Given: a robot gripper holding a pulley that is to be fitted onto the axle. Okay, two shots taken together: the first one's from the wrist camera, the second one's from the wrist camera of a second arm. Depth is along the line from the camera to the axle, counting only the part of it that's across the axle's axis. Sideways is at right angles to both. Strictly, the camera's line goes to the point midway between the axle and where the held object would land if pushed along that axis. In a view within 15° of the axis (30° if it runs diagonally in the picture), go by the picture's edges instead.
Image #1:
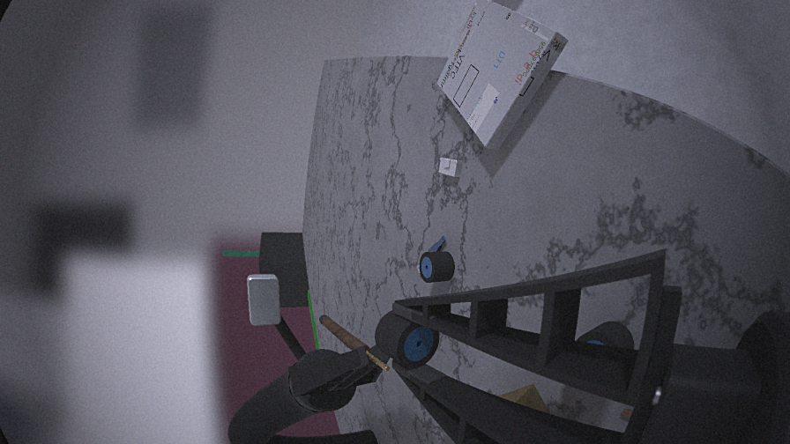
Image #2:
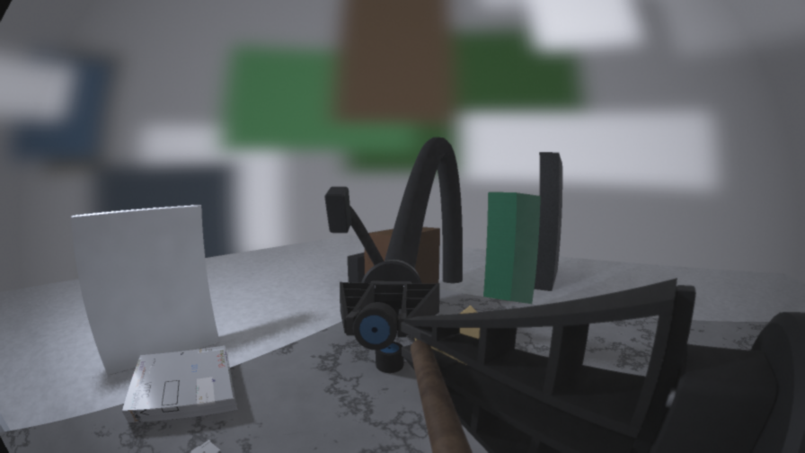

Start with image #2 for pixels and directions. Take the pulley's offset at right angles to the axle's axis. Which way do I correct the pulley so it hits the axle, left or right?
right
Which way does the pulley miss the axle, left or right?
left
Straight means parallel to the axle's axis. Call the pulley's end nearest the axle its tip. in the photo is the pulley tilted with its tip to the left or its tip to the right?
left
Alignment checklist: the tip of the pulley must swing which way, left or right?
right
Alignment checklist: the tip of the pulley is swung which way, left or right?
left
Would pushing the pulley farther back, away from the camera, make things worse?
Yes
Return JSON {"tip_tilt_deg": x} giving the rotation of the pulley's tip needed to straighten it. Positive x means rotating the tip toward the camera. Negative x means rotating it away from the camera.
{"tip_tilt_deg": -5}
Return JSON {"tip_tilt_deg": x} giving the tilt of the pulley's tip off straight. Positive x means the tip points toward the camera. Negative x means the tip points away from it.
{"tip_tilt_deg": 5}
